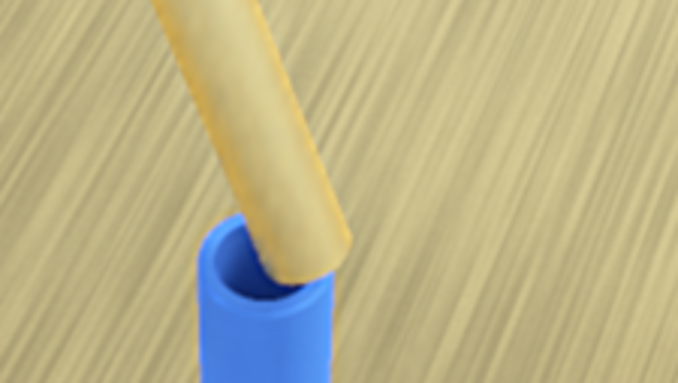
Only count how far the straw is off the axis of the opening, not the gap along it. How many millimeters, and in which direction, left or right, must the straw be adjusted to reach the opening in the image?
3.4 mm, left
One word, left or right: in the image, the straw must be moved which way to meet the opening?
left
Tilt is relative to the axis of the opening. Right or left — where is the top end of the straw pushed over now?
It is pushed over to the left.
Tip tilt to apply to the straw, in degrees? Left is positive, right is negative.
+17°
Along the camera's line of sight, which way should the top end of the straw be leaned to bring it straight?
Toward the camera
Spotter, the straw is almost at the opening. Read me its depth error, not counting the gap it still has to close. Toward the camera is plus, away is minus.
+1.4 mm
